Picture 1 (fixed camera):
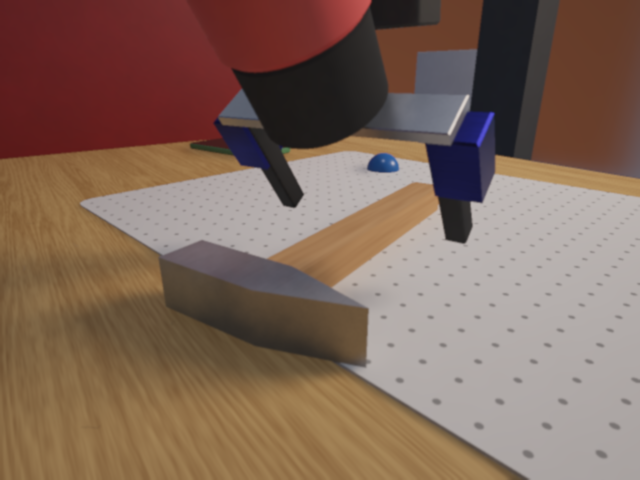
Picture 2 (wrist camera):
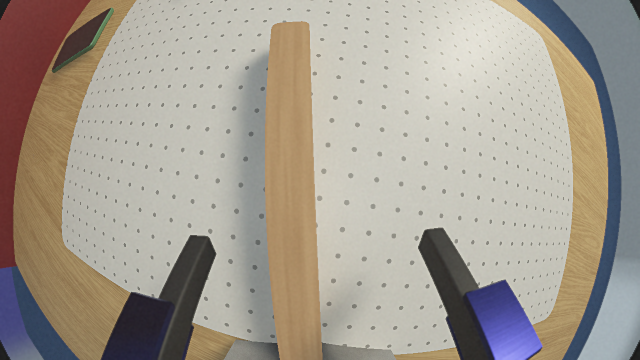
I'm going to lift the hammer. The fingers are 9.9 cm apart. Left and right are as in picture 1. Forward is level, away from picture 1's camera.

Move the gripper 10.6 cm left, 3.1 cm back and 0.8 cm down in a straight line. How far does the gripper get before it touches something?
About 8.6 cm
